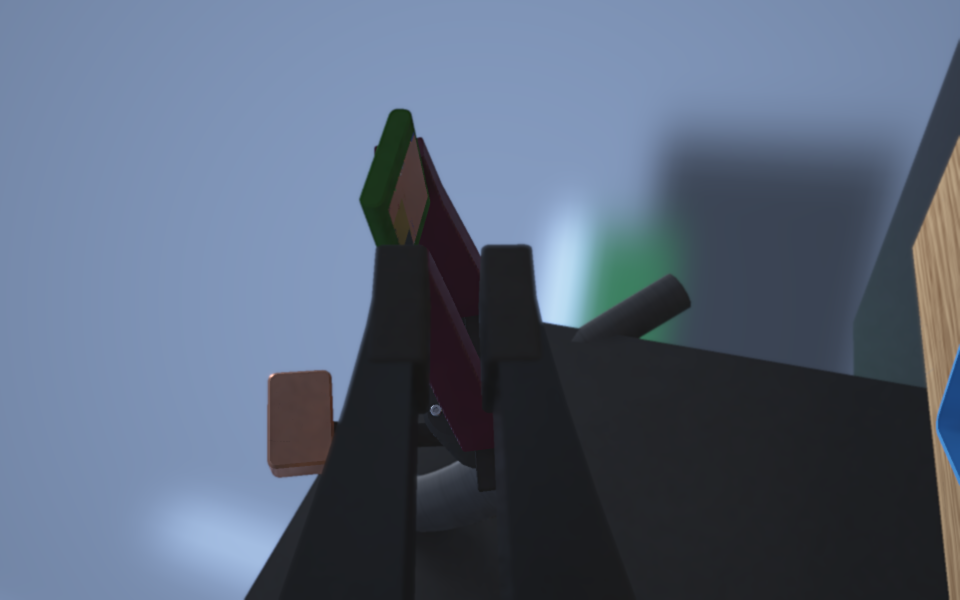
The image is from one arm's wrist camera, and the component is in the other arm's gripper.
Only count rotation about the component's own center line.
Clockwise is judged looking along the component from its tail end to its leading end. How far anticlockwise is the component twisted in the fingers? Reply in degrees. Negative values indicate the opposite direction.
16
